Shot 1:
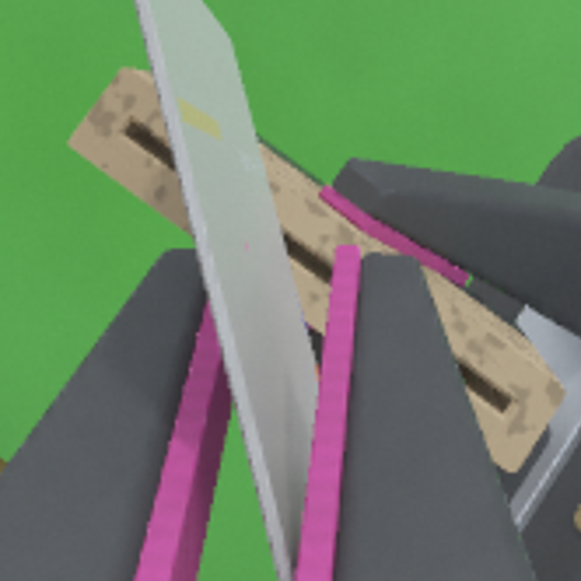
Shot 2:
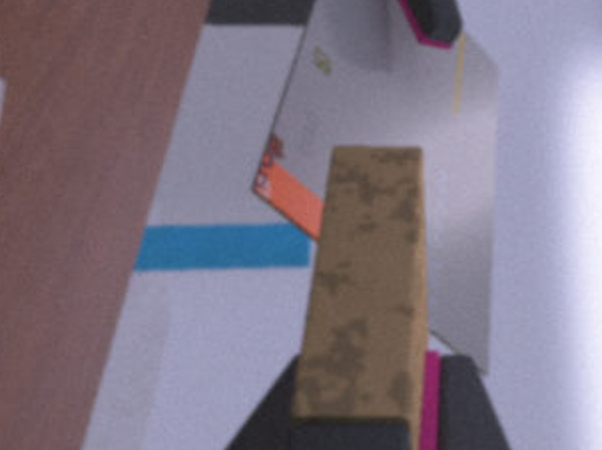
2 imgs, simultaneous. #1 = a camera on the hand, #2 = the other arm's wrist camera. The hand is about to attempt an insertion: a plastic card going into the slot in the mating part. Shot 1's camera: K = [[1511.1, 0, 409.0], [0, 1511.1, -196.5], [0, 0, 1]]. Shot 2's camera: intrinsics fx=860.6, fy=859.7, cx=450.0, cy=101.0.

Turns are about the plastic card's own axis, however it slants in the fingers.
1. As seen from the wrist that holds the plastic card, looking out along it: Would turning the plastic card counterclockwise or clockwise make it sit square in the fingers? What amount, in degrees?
clockwise, 17.8°
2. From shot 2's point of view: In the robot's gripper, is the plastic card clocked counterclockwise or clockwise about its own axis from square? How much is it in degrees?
clockwise, 17.8°
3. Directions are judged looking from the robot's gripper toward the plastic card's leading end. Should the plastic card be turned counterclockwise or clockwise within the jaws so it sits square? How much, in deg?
clockwise, 17.8°
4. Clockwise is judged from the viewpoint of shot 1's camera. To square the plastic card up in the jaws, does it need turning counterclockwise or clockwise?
clockwise
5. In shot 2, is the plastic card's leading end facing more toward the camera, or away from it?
toward
